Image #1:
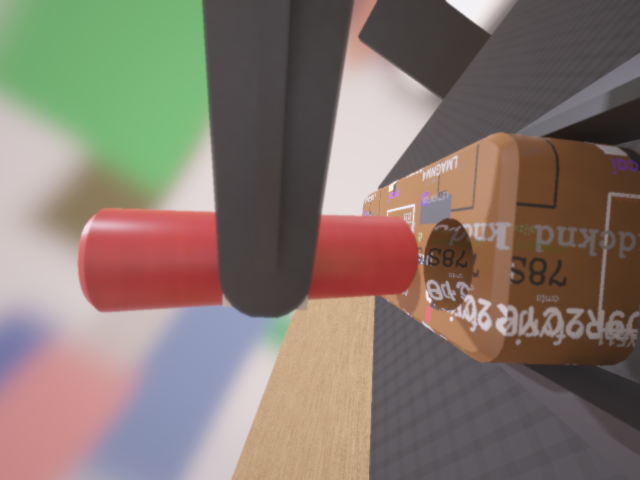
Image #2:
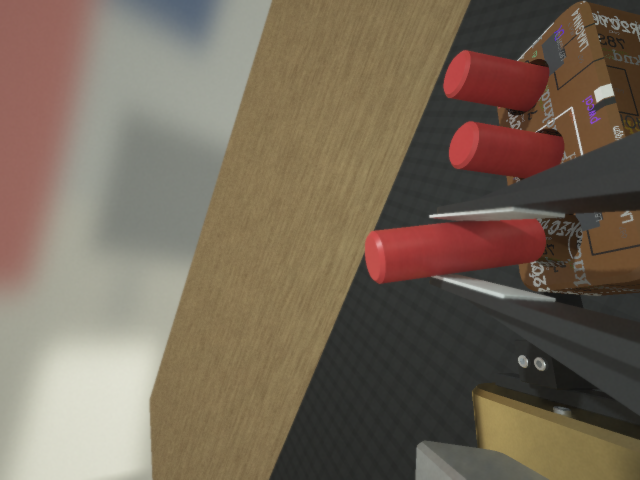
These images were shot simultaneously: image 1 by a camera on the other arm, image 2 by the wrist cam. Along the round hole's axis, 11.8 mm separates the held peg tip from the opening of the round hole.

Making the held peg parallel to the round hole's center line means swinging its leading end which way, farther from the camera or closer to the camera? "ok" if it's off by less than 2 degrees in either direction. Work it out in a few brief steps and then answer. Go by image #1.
If it were straight, the held peg would be seen about 69° from end-on
It's seen about 58° from end-on
Its back end leans 69 - 58 = 11° closer to the camera, so its leading end points farther from the camera
So: Closer
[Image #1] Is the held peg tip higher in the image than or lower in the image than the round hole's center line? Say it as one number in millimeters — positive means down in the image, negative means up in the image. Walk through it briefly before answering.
Leading end at (398, 255), round hole at (444, 264)
Gap along the axis ≈ 11.8 mm
Pushed straight in, it lands at (449, 258)
Its miss has a component of 5.9 px up in the image
Scale that way ≈ 4.41 px/mm
Offset = 5.9 / 4.41 = 1.3 mm
So: -1.3
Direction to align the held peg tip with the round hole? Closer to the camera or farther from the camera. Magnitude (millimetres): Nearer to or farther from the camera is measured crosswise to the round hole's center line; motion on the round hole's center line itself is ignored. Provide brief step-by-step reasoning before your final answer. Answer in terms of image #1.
Image #1: leading end at (398, 255), round hole at (444, 264)
Image #2: leading end at (526, 238), round hole at (551, 237)
Let g be the gap along the axis, d the offset away from image #1's camera, and s the offset downward in image #1
s ≈ -1.3 mm
In image #1 it looks 9.4 mm out along the axis: 0.87 g + 0.49 d + 0.01 s = 9.4
In image #2 it looks 1.0 mm across the axis (down is positive): -0.91 d + 0.42 s = 1.0
Solving: g = 11.8 mm, d = -1.7 mm
So: Farther, 1.7 mm
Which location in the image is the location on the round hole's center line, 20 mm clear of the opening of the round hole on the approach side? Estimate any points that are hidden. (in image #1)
(359, 258)
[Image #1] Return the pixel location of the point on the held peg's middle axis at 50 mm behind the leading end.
(139, 259)
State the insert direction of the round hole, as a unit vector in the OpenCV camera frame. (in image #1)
[0.99, 0.07, 0.11]
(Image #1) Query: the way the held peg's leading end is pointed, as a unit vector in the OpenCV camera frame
[0.95, 0.00, 0.30]
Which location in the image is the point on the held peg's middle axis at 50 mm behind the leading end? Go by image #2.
(389, 255)
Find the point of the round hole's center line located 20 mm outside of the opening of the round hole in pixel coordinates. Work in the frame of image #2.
(501, 232)
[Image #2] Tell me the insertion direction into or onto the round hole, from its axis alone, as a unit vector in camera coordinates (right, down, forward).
[0.98, 0.09, 0.15]
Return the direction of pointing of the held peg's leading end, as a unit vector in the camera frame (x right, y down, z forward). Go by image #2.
[0.98, -0.11, 0.14]
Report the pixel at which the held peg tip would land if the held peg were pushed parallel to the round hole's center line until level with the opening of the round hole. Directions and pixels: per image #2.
(556, 241)
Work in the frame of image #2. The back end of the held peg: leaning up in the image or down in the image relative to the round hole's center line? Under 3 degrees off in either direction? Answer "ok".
Down
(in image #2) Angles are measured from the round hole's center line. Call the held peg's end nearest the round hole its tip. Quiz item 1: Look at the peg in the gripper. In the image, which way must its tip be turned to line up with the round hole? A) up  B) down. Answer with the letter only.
B
